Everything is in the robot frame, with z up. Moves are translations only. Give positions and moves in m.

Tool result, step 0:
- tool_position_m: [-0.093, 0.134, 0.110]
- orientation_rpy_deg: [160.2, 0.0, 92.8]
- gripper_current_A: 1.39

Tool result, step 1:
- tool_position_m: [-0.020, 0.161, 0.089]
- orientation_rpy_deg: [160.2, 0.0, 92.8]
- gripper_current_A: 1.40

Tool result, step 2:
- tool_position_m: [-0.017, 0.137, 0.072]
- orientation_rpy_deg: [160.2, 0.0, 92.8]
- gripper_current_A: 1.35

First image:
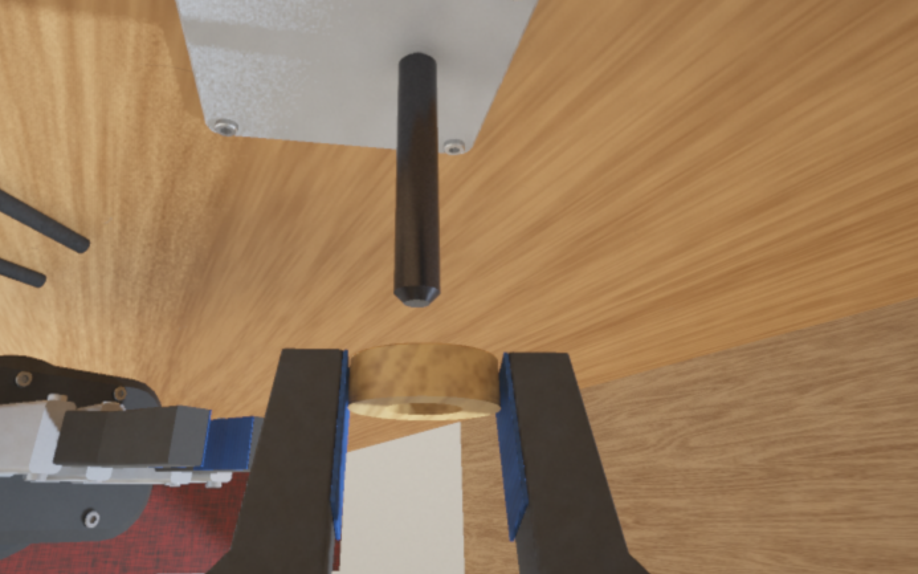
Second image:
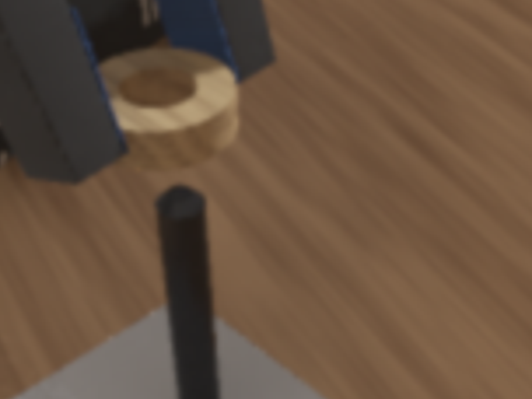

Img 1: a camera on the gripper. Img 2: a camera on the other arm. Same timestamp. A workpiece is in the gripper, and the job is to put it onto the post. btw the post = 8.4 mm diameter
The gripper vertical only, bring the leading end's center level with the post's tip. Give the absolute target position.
[-0.017, 0.137, 0.062]

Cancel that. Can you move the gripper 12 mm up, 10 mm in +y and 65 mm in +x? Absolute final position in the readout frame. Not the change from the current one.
[0.048, 0.147, 0.084]
